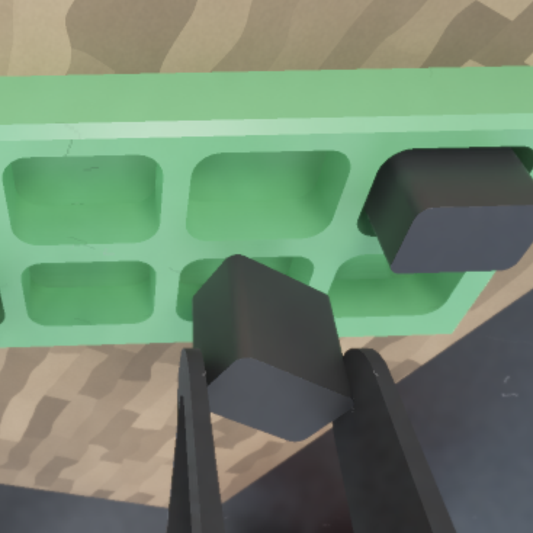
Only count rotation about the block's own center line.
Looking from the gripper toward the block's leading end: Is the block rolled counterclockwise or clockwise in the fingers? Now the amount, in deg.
Clockwise, 27°
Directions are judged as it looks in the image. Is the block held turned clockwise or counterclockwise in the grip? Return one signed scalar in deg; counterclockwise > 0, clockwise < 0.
-27
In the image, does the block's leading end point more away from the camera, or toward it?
Away
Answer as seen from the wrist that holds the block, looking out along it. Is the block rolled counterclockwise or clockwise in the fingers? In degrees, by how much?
Clockwise, 27°
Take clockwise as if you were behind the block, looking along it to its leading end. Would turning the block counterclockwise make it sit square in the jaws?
Yes
